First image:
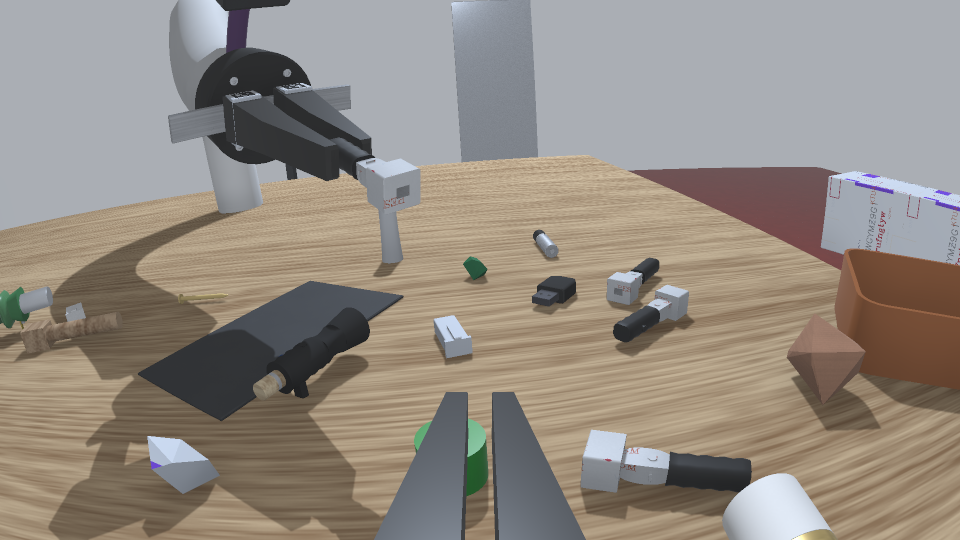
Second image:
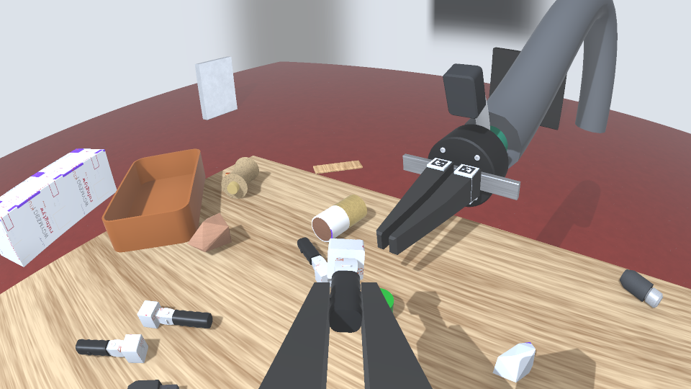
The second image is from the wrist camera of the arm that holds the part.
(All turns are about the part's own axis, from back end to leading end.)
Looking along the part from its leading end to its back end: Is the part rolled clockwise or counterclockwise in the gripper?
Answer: Counterclockwise
